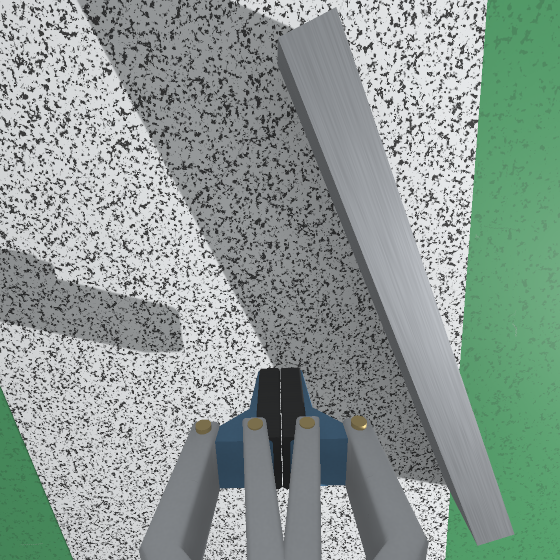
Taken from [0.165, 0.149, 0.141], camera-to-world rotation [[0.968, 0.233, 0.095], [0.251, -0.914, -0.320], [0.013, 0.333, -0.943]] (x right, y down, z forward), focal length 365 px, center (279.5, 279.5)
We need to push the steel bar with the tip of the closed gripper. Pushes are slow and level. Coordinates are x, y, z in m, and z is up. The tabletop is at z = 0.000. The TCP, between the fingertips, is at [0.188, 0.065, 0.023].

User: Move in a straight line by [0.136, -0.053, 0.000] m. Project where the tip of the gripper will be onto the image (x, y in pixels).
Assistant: [534, 544]

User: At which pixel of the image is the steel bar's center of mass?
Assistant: [410, 327]

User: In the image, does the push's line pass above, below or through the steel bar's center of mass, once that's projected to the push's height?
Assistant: Below it

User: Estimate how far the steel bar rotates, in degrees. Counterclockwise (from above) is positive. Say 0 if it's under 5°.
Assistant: 11
